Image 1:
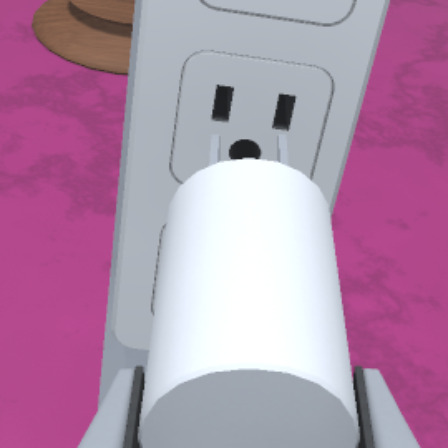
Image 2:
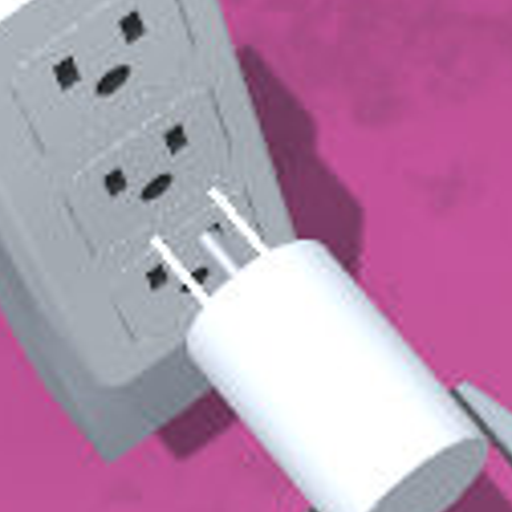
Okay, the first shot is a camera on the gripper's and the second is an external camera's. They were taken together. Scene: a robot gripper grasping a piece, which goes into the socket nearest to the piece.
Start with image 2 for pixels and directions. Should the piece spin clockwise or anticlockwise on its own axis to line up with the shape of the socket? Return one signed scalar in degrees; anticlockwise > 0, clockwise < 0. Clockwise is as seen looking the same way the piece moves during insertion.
-9
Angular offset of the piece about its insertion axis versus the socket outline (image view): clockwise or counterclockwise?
counterclockwise
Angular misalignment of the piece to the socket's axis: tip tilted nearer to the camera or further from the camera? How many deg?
0°
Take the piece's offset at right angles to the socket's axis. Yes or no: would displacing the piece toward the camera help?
Yes
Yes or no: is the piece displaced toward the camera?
No
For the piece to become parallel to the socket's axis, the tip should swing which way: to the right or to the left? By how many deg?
0°
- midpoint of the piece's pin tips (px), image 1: [248, 169]
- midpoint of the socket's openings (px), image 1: [249, 129]
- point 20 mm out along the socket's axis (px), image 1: [249, 185]
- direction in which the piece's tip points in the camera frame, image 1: [0.00, -0.55, 0.84]
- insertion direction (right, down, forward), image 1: [0.00, -0.54, 0.84]
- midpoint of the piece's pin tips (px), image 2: [194, 226]
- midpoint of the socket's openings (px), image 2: [150, 173]
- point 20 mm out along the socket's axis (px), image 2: [219, 255]
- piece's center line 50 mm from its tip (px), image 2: [372, 438]
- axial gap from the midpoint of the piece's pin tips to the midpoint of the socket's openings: 12 mm
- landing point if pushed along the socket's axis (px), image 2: [153, 176]
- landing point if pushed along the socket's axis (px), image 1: [248, 136]
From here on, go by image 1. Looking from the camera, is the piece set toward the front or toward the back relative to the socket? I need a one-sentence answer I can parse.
It is set toward the back.
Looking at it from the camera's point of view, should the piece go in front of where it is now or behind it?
front
